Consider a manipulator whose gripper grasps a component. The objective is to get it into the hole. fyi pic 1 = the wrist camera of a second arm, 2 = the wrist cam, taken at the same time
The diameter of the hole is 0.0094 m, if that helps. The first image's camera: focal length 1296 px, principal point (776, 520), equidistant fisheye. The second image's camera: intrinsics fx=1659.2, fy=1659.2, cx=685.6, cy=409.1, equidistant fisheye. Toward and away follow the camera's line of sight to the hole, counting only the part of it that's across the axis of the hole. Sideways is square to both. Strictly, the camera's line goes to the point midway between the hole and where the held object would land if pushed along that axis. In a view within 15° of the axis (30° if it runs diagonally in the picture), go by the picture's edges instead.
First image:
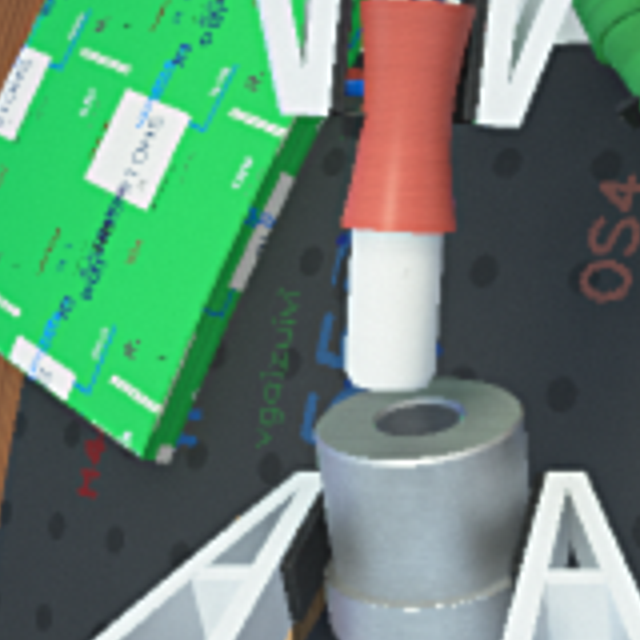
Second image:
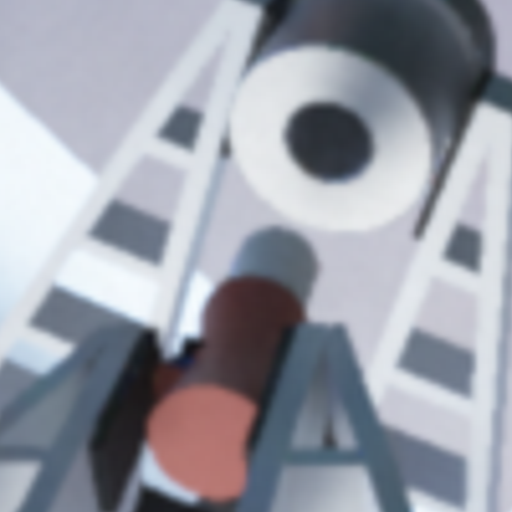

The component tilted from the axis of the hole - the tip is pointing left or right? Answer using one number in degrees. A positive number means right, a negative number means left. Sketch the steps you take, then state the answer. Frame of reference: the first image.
Tip at (389, 383)
30 mm back along its center line: (410, 78)
If it were straight, that would be at (364, 81)
The difference has a component of 46.4 px right
At about 10.57 px/mm, that's 46.4 / 10.57 = 4.4 mm
Its back end leans asin(4.4 / 30) = 8° that way, so its tip points left
Answer: -8
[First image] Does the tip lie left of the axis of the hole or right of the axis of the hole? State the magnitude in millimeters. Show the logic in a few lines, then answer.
Tip at (389, 383), hole at (418, 416)
Gap along the axis ≈ 8.2 mm
Pushed straight in, it lands at (398, 458)
Its miss has a component of 24.6 px left
Scale that way ≈ 9.39 px/mm
Offset = 24.6 / 9.39 = 2.6 mm
Answer: left, 2.6 mm
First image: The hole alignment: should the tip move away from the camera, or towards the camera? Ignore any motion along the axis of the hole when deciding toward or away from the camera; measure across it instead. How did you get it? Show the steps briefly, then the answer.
The first image: tip at (389, 383), hole at (418, 416)
The second image: tip at (279, 259), hole at (328, 142)
Let g be the gap along the axis, d the offset away from the first image's camera, and s the offset to the right in the first image
s ≈ -2.6 mm
In the first image it looks 3.6 mm out along the axis: 0.92 g + 0.39 d = 3.6
In the second image it looks 13.2 mm out along the axis: 0.58 g - 0.74 d - 0.34 s = 13.2
Solving: g = 8.2 mm, d = -10.2 mm
Answer: away
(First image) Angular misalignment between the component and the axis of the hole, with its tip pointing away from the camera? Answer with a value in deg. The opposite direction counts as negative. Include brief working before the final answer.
If it were straight, the component would be seen about 69° from end-on
It's seen about 79° from end-on
Its back end leans 79 - 69 = 10° away from the camera, so its tip points towards the camera
Answer: -10
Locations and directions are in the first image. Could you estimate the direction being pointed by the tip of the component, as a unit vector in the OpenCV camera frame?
[-0.11, 0.96, 0.27]
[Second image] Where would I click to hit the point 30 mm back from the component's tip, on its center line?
(225, 401)
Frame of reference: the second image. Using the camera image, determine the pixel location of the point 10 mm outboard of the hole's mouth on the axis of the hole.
(299, 191)
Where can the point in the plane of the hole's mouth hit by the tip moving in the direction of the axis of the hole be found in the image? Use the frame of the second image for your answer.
(303, 217)
